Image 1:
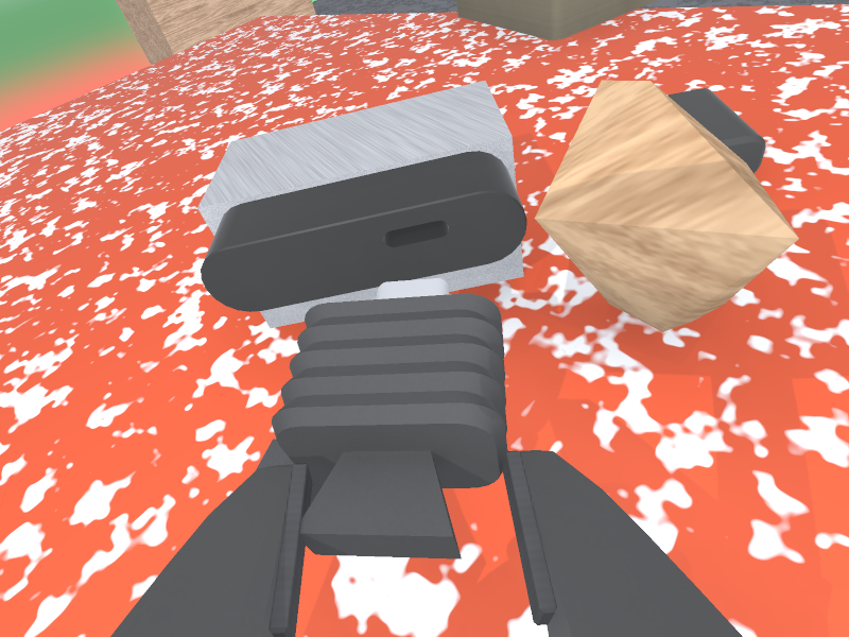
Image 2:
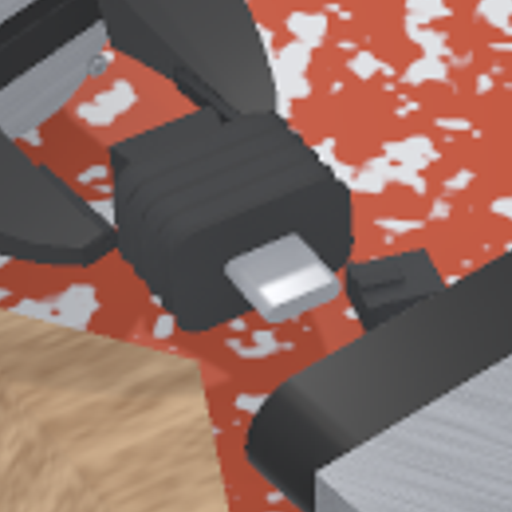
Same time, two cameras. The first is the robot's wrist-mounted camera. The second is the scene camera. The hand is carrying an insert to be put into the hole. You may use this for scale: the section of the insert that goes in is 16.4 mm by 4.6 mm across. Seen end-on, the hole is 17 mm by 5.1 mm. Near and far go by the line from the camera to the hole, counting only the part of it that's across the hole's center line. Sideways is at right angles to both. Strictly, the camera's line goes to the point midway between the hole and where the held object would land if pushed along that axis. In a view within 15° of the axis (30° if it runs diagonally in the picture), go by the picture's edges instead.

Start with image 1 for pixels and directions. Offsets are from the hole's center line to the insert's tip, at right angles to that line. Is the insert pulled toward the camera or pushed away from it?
pushed
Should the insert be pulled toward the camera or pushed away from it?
pulled
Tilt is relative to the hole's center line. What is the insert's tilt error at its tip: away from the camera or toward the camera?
The tip is off by 4° toward the camera.
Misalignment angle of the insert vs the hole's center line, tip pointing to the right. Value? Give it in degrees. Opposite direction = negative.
+9
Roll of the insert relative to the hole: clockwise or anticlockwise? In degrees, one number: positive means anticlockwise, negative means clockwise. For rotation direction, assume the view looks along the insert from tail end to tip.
-2
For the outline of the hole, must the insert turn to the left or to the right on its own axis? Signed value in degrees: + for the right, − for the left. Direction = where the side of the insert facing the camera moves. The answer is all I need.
-2
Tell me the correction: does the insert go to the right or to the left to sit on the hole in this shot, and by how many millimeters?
To the right, 2 millimeters
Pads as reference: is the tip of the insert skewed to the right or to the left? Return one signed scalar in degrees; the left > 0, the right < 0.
-8
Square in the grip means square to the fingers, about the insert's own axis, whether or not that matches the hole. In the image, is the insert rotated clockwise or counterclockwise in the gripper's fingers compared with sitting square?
counterclockwise
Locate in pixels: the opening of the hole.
(416, 234)
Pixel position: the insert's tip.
(413, 287)
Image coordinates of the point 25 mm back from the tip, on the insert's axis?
(401, 377)
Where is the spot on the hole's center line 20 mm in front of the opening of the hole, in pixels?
(421, 284)
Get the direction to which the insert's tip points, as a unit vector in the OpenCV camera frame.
[0.08, -0.74, 0.67]
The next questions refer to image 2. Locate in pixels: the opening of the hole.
(364, 362)
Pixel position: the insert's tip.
(304, 302)
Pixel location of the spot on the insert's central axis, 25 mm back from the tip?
(239, 229)
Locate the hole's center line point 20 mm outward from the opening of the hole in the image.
(295, 304)
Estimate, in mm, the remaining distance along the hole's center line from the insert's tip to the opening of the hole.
20 mm
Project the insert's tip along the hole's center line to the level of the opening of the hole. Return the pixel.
(373, 360)
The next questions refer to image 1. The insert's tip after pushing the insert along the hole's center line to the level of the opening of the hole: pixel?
(409, 237)
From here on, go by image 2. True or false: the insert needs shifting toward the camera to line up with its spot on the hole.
True
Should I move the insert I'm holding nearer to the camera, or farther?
I should move it nearer.
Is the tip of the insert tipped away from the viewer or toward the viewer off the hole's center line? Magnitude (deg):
7 degrees toward
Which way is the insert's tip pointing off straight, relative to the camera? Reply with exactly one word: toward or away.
toward
